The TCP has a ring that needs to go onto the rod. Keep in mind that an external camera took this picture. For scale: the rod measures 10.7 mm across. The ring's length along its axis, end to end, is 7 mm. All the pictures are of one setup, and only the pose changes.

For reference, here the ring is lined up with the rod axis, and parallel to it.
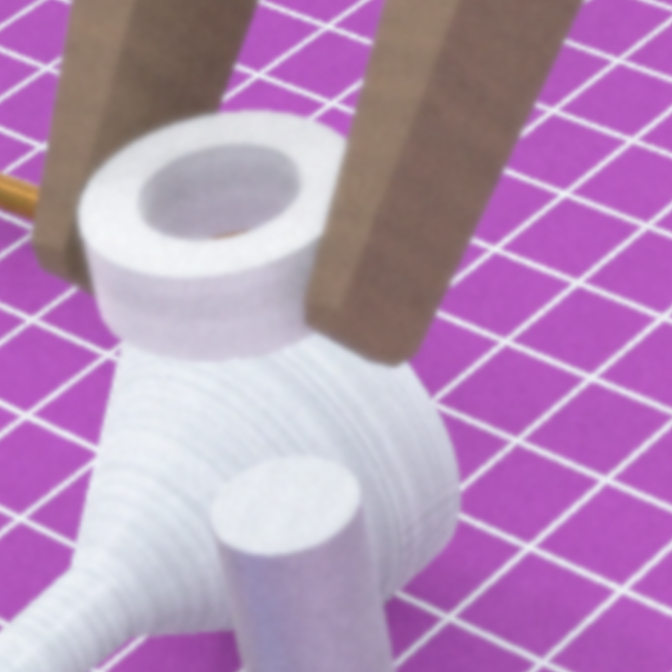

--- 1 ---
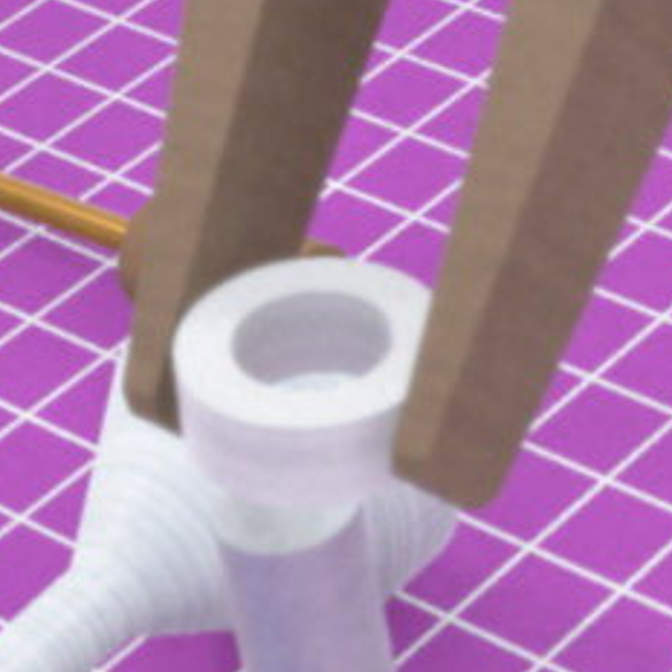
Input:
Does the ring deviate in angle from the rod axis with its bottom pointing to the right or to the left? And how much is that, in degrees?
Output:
5° left

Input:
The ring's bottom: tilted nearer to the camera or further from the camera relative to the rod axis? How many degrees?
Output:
1° further

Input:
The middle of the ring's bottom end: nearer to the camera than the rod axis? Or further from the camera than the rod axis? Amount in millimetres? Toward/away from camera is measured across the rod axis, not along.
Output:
1.0 mm nearer

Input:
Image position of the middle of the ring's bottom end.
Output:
[319, 423]

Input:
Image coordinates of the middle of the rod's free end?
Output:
[285, 504]

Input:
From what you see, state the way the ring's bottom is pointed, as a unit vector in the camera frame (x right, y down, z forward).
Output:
[0.00, 0.84, 0.54]

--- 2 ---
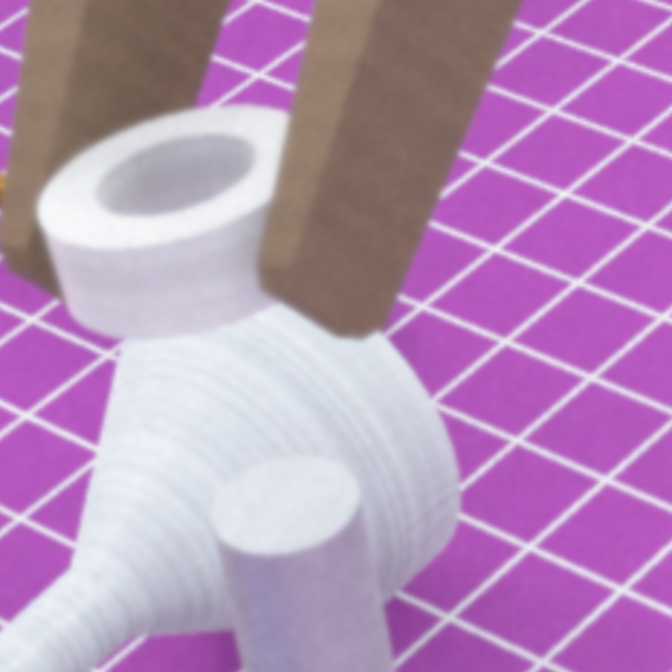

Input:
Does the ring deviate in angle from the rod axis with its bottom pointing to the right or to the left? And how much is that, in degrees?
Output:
4° right

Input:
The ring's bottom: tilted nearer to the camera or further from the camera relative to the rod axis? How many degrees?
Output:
8° nearer

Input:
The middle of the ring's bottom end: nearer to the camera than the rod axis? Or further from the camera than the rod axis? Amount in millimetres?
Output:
1.5 mm further

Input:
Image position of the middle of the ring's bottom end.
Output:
[203, 267]

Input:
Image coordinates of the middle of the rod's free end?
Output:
[285, 504]

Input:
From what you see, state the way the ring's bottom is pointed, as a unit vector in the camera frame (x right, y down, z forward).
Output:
[0.19, 0.88, 0.43]

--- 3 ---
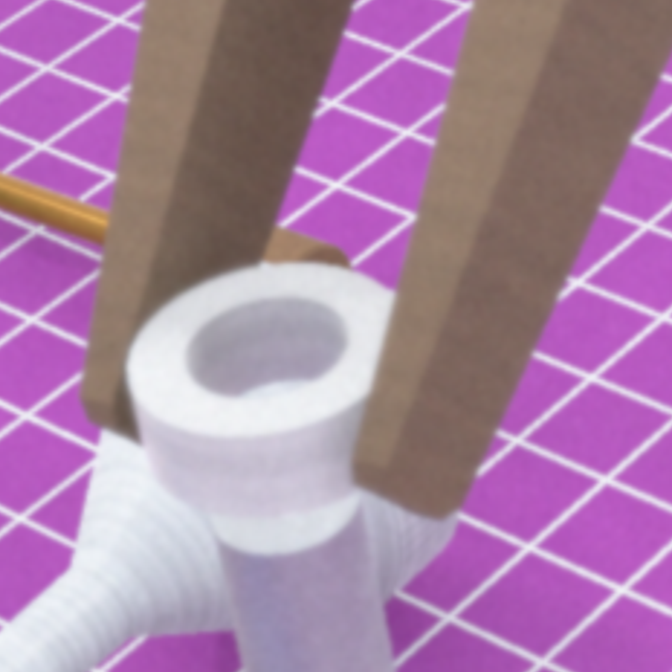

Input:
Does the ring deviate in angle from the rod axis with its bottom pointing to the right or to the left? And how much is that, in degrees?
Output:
0°

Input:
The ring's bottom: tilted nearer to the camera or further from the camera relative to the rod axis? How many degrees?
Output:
0°

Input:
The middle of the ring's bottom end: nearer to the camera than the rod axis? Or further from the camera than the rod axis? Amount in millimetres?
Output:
4.4 mm nearer

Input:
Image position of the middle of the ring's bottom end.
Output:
[284, 431]

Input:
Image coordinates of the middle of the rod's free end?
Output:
[285, 504]

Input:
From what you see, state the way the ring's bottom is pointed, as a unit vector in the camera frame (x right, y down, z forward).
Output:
[0.09, 0.84, 0.54]

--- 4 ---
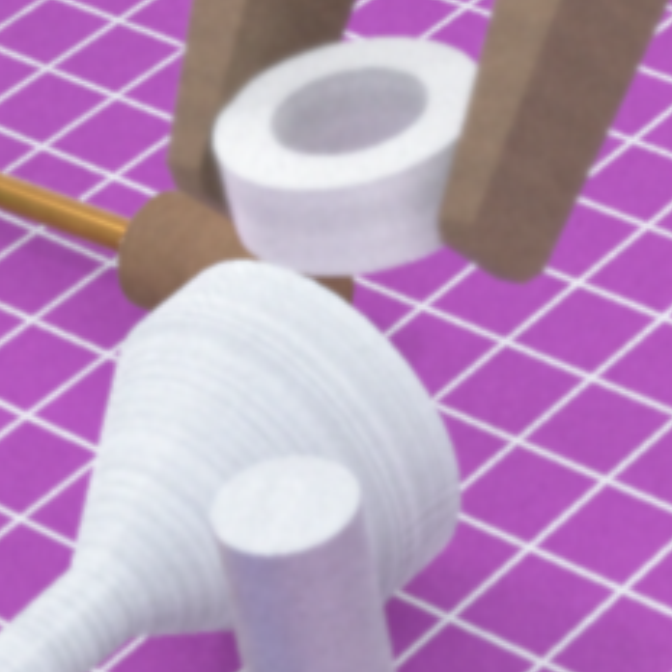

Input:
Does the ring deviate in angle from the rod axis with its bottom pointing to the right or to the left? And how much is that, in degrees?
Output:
3° right

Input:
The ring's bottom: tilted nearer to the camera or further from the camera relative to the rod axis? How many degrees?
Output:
3° nearer

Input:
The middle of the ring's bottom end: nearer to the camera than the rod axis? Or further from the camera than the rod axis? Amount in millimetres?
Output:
5.6 mm further

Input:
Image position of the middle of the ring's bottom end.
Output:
[371, 198]

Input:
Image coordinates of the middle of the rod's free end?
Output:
[285, 504]

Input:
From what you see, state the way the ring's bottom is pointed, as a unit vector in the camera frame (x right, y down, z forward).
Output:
[0.15, 0.85, 0.50]

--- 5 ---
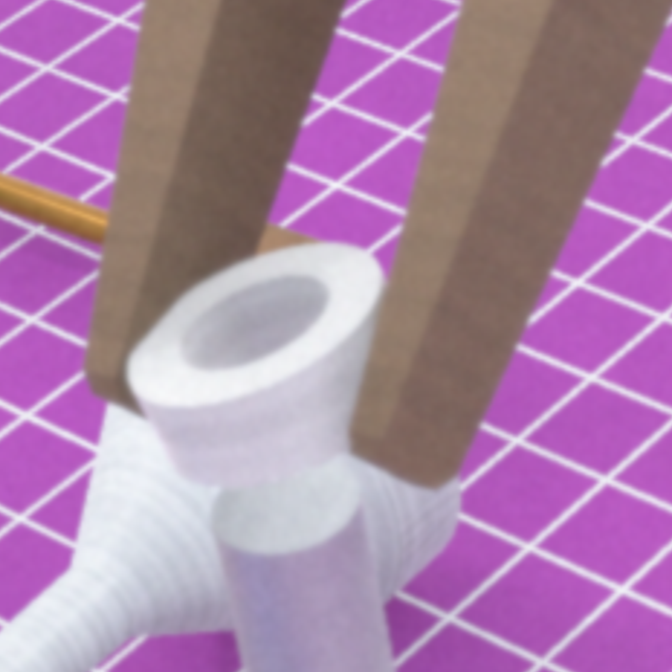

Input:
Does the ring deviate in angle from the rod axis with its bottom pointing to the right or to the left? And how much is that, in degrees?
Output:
12° right

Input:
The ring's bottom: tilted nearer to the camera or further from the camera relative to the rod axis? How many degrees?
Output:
9° nearer

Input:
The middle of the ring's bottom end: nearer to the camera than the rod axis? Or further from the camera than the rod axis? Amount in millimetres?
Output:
1.6 mm further

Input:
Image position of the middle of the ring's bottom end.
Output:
[294, 406]

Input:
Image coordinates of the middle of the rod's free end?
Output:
[285, 504]

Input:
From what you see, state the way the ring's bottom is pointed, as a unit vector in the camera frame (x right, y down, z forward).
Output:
[0.32, 0.84, 0.43]

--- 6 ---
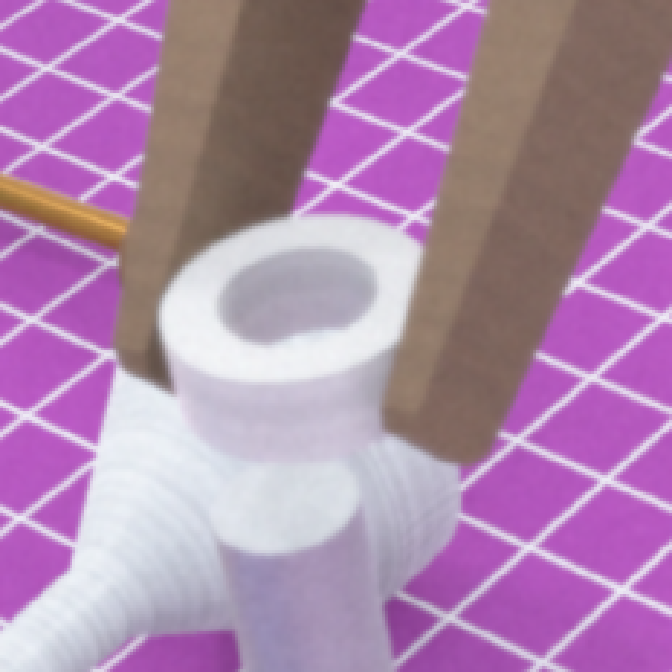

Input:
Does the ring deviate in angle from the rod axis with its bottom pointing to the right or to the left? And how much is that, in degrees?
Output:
0°

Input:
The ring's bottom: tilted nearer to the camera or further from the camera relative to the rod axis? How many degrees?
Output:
0°

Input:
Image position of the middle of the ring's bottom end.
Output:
[314, 380]

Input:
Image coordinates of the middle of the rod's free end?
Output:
[285, 504]

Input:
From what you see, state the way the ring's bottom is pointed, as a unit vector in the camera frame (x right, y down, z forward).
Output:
[0.09, 0.84, 0.54]

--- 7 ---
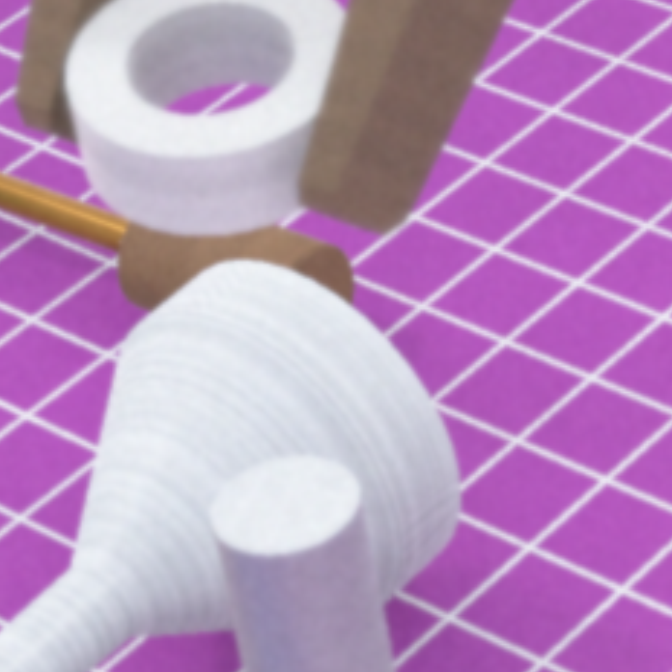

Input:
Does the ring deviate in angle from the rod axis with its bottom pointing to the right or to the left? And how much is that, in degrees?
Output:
1° left

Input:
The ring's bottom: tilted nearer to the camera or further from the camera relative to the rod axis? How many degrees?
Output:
9° further

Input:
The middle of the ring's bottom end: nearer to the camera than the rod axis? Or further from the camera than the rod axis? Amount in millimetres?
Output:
1.2 mm further

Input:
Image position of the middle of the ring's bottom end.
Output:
[225, 139]

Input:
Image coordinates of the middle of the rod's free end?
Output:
[285, 504]

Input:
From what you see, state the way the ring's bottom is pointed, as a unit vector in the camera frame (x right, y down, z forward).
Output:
[0.03, 0.76, 0.65]
